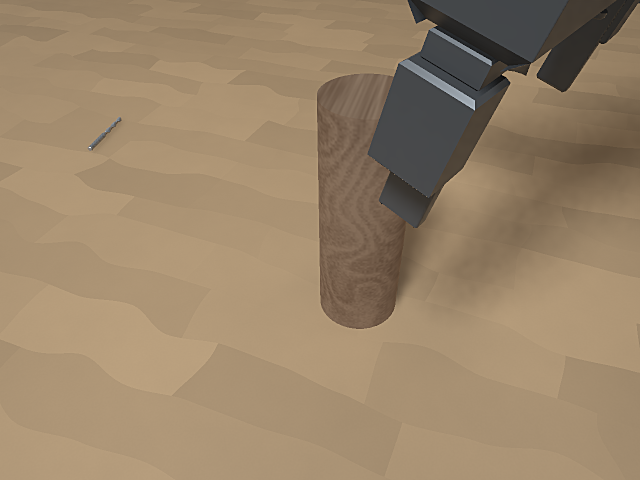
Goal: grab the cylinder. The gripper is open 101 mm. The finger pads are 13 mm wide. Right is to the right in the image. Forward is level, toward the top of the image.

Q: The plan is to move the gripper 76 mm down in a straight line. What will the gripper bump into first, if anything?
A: Nothing
